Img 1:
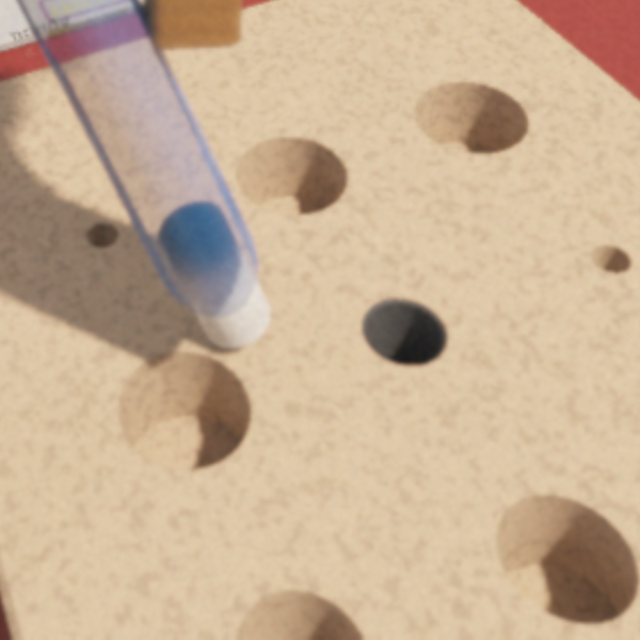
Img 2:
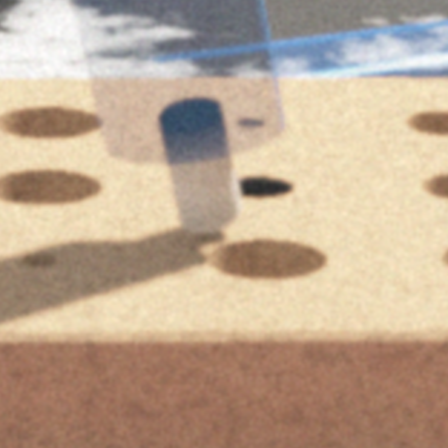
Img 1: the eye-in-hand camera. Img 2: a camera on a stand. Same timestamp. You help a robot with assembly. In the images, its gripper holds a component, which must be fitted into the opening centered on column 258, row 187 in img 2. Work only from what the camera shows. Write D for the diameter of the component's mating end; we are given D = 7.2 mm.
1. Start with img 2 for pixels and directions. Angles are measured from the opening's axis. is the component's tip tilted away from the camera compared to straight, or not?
yes
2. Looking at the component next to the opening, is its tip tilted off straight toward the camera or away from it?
Its tip is tilted off away from the camera.
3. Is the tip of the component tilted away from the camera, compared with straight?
Yes
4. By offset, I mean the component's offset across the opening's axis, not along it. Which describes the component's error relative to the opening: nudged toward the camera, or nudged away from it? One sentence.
It's nudged toward the camera.
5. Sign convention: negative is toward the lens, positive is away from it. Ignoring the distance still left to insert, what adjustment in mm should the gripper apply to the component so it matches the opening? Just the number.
15.8
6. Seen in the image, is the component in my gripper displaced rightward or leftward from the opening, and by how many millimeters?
Leftward, 5.3 mm
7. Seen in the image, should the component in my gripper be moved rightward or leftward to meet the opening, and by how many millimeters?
Rightward, 5.3 mm
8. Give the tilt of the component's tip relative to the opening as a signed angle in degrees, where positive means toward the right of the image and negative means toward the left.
+10°
